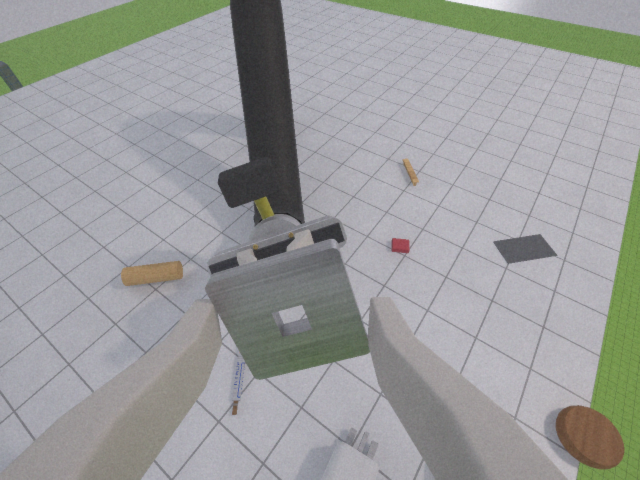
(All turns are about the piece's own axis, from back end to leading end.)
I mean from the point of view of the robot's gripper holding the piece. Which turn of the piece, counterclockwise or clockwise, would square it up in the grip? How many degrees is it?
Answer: clockwise, 17.4°
